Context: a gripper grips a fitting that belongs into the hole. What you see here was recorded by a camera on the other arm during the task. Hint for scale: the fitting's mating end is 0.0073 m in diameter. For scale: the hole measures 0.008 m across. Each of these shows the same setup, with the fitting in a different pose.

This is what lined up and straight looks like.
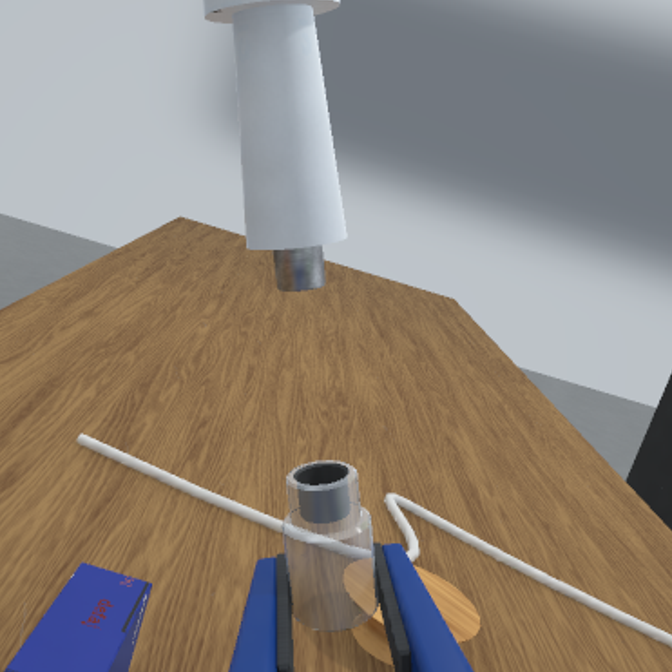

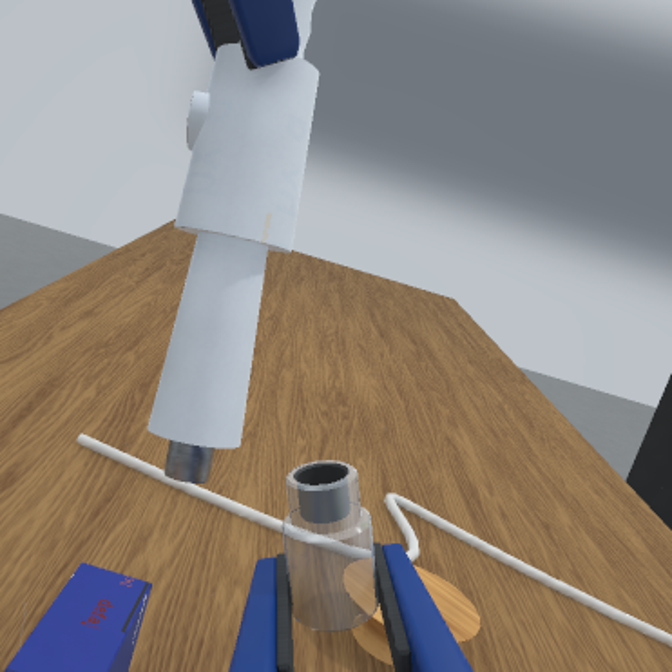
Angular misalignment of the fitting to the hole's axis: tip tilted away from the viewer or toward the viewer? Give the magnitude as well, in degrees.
Toward, 10°

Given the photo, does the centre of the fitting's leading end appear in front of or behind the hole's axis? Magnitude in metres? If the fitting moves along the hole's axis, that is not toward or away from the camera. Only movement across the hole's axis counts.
Behind, 0.0028 m

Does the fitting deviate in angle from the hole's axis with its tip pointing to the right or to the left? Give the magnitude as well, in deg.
Left, 19°

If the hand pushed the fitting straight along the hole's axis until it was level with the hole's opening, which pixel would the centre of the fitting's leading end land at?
(187, 485)

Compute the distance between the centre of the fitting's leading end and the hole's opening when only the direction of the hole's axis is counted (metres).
0.0014 m

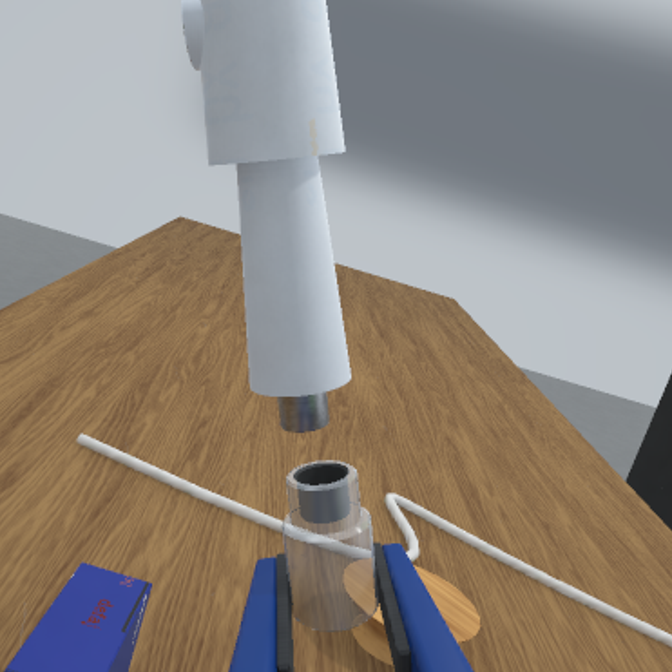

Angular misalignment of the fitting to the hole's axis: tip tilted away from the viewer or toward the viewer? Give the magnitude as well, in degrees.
0°

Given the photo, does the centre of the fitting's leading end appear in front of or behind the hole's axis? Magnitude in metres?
In front, 0.0062 m

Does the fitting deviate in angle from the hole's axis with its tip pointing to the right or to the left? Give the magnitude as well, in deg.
0°

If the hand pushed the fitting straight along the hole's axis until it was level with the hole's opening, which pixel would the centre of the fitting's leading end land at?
(312, 490)

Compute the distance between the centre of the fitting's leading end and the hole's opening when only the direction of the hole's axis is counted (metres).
0.0106 m

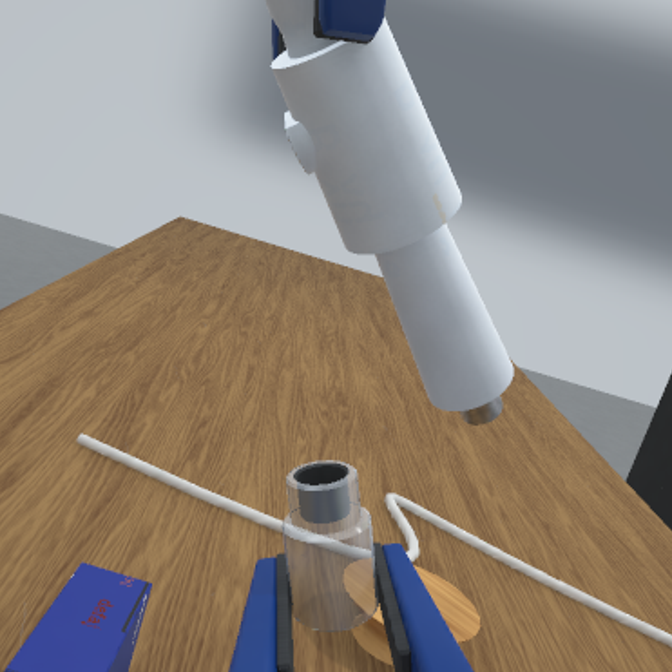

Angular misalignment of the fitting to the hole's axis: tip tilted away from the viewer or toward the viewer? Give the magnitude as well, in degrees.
Away, 18°

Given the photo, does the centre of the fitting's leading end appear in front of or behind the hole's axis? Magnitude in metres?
Behind, 0.0137 m

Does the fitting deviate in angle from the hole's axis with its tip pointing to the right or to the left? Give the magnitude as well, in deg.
Right, 18°

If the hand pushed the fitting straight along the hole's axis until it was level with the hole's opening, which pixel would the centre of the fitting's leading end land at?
(483, 431)

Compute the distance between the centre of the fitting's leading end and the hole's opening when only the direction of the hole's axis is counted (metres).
0.0036 m

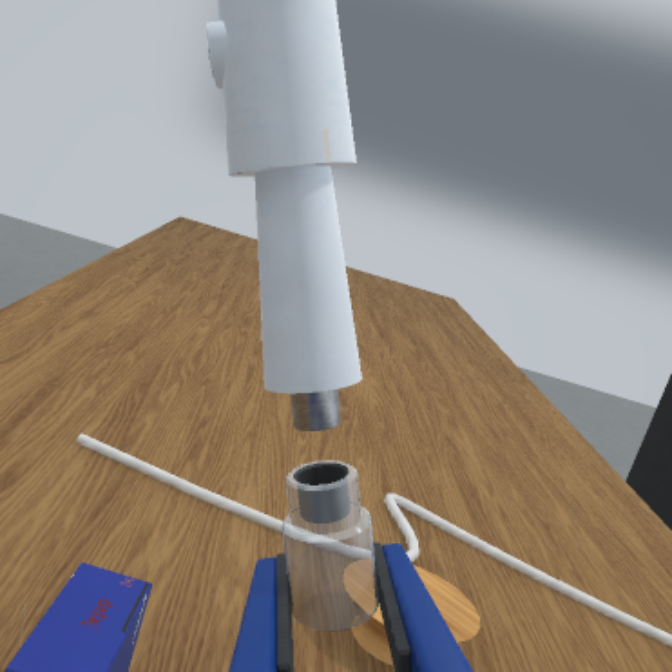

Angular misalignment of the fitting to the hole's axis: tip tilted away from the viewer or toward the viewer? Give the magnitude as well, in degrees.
Toward, 5°

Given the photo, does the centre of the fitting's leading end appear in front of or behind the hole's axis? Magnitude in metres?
In front, 0.0023 m

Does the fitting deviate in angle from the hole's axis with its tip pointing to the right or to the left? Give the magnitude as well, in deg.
0°

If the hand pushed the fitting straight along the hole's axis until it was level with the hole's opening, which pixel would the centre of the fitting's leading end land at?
(322, 479)

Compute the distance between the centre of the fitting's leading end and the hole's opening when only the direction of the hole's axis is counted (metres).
0.0088 m

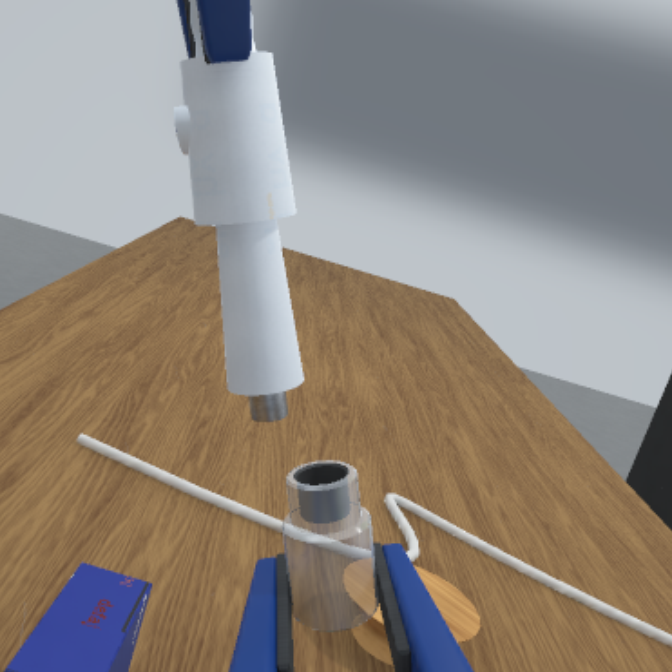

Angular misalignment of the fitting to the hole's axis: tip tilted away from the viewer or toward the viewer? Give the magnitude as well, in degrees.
0°

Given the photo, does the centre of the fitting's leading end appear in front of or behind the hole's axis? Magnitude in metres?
Behind, 0.0305 m

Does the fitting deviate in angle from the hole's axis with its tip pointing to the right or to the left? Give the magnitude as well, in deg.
0°

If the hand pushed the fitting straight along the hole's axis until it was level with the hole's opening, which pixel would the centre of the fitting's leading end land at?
(269, 417)

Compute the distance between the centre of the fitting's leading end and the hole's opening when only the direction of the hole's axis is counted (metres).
0.0001 m
